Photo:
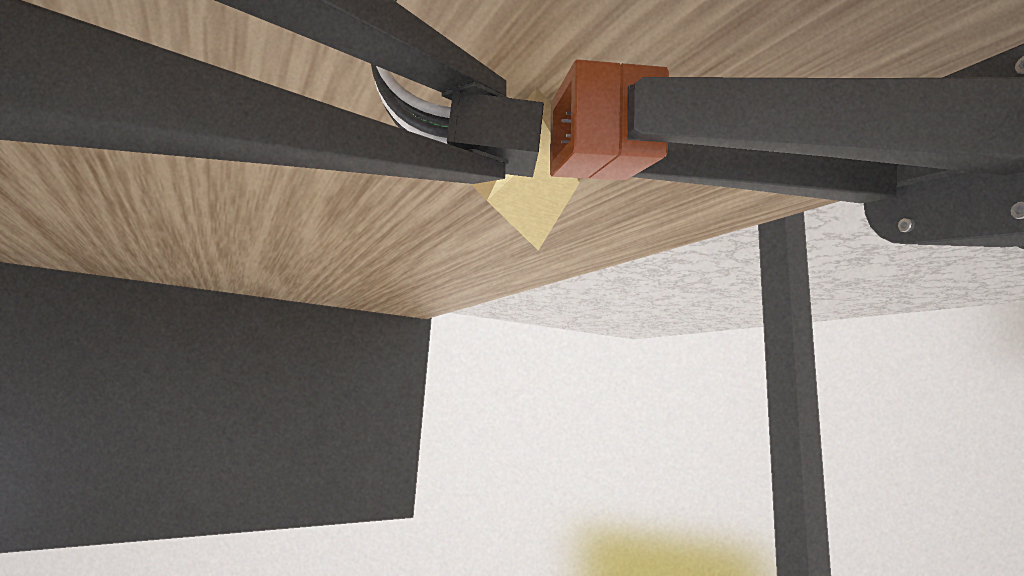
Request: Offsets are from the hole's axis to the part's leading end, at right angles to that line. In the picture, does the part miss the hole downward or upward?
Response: It misses downward in the picture.

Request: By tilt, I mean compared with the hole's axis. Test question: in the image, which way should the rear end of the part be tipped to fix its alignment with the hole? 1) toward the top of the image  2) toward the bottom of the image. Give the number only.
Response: 2

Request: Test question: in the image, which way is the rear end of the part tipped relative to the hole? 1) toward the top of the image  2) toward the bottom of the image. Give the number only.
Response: 1

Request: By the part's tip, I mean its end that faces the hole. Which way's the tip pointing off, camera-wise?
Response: Toward the camera.

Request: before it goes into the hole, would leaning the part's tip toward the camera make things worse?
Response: yes

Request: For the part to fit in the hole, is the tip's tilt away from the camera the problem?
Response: No

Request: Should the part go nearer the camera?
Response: Yes

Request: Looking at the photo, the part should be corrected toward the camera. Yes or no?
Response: Yes

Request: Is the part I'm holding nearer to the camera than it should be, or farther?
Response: It's farther than it should be.
